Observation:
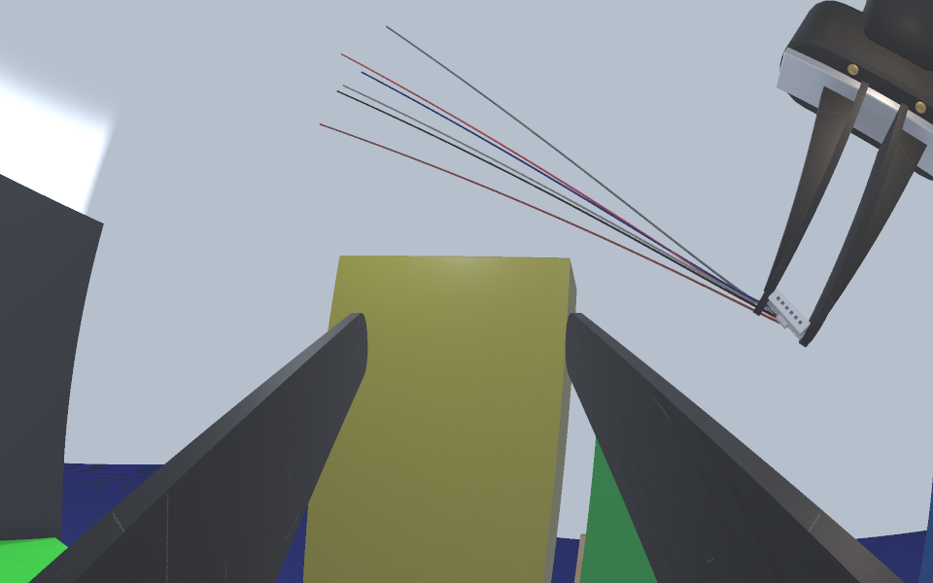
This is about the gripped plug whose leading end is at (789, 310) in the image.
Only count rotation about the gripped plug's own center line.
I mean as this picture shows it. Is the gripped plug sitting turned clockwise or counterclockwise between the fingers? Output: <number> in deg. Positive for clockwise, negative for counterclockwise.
+15
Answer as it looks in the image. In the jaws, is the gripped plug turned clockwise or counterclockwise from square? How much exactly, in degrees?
Clockwise, 15°
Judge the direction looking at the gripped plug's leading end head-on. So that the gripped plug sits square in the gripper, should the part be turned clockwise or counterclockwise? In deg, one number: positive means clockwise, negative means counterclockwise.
-15
